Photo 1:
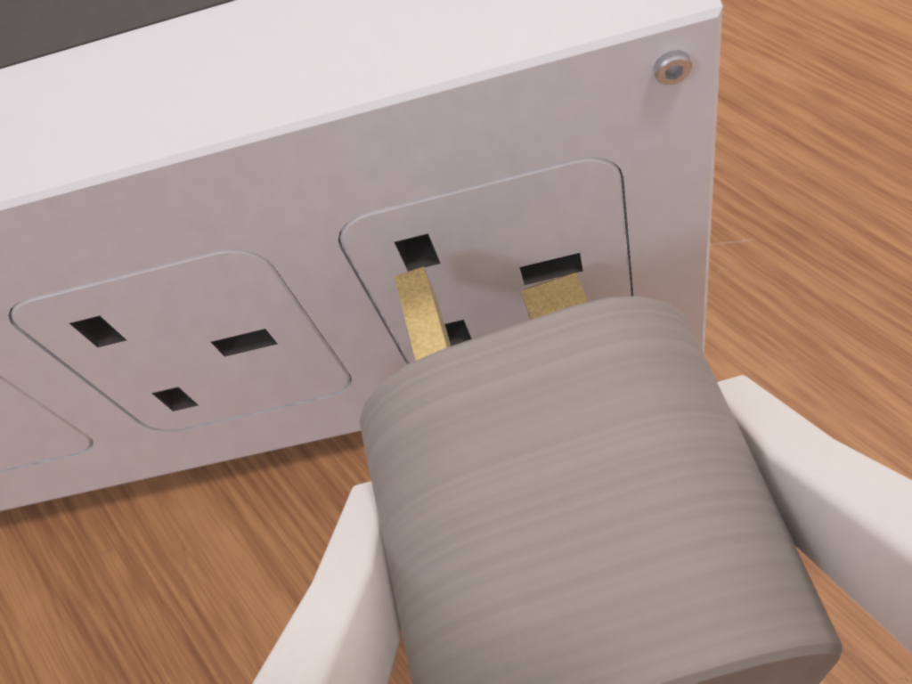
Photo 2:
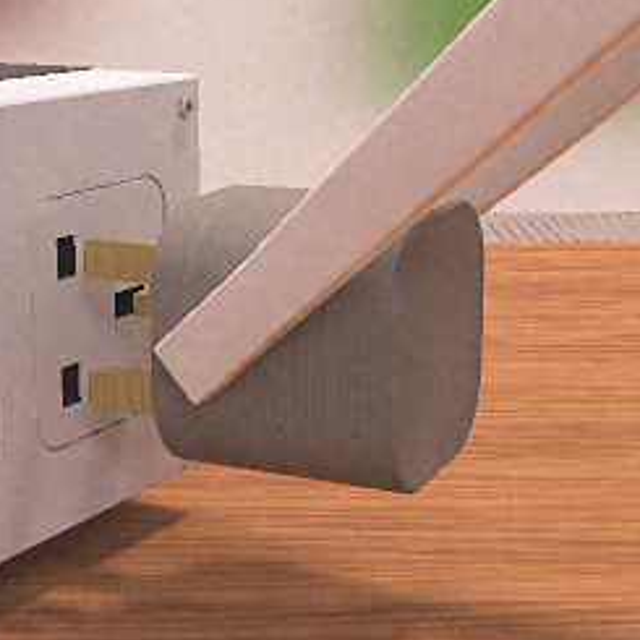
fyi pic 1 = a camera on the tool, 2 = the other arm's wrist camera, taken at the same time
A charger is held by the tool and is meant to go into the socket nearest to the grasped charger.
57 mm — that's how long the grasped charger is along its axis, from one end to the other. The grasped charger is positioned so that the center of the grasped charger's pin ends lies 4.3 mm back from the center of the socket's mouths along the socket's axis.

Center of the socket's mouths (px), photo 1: [500, 281]
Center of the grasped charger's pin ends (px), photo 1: [498, 304]
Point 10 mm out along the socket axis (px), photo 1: [512, 339]
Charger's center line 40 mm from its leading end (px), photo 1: [588, 575]
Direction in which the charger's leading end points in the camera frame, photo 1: [-0.23, -0.81, 0.54]
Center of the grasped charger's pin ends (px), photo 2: [120, 309]
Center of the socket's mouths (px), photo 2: [103, 310]
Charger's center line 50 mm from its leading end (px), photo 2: [398, 338]
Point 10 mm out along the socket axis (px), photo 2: [150, 317]
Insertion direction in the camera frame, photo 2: [-0.83, -0.12, 0.54]
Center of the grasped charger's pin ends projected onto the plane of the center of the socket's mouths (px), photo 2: [100, 306]
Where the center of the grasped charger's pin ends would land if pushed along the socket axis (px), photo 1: [494, 279]

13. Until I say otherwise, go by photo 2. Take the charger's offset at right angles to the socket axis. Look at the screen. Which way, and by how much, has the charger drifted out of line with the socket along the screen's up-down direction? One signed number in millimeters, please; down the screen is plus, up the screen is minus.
-1 mm

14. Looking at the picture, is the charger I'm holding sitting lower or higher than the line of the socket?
higher

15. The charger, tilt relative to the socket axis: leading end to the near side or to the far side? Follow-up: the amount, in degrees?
Near side, 6°

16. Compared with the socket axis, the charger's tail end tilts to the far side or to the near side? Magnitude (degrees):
Far side, 6°

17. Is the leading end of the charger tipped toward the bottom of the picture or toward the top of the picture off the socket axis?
Down

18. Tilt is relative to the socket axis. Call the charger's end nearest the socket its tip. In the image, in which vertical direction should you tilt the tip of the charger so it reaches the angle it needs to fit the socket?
Up

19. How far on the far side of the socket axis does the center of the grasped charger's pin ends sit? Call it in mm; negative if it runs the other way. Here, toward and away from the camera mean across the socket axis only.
-1

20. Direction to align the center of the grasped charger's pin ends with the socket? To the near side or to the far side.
Far side
